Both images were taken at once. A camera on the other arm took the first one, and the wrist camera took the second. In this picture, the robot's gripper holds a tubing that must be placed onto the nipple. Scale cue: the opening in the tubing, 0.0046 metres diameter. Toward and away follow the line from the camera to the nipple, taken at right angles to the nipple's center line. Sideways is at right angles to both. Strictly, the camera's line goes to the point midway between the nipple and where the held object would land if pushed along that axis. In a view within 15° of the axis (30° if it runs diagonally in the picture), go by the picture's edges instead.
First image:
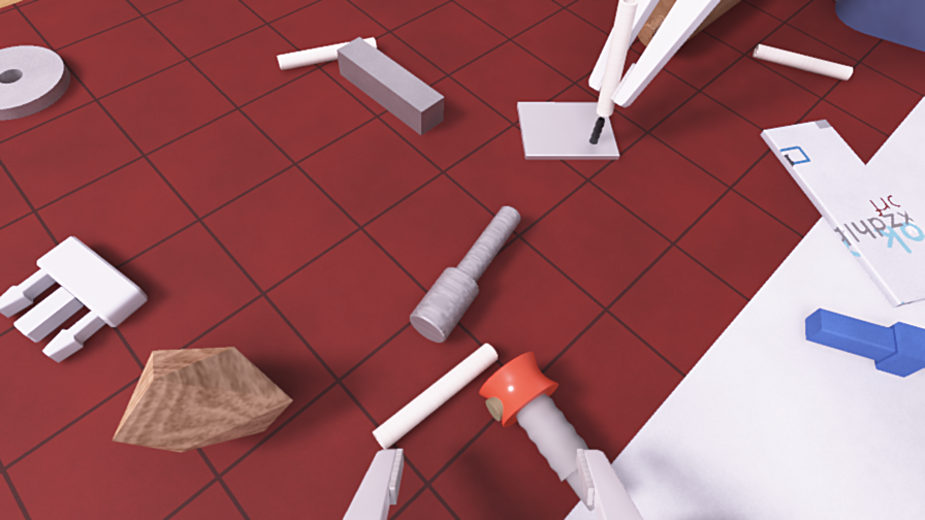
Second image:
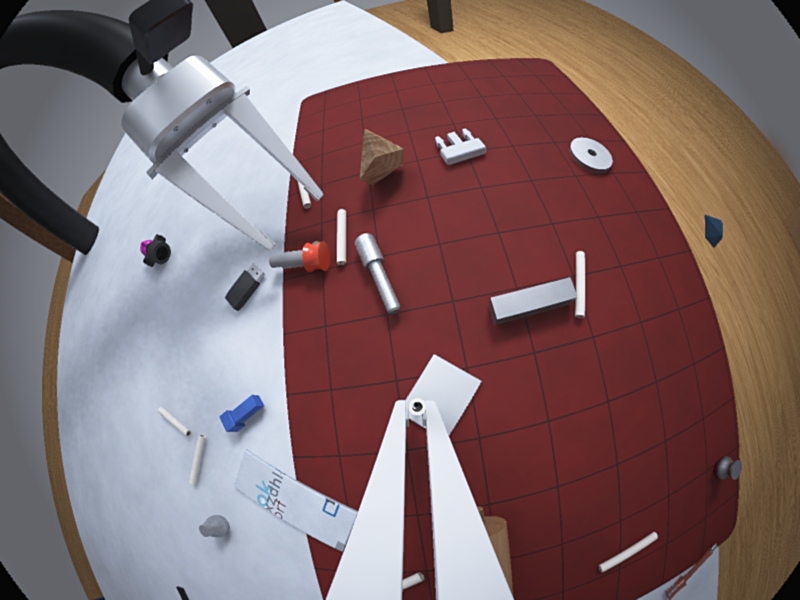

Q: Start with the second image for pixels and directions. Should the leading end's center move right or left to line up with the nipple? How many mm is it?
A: Right, 0.2 mm
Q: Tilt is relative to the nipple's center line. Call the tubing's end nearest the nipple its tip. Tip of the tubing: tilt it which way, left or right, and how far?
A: 8° to the right
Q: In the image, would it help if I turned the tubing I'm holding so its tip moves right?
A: Yes
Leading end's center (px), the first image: (604, 112)
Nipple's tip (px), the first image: (601, 119)
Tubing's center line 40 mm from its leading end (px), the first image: (623, 26)
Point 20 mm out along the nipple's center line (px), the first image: (614, 83)
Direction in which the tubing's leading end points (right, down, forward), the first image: [0.02, 0.64, 0.77]
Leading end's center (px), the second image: (415, 404)
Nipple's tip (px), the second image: (416, 404)
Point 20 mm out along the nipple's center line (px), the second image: (411, 405)
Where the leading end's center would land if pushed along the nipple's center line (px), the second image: (415, 404)
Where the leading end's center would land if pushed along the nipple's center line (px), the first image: (601, 119)
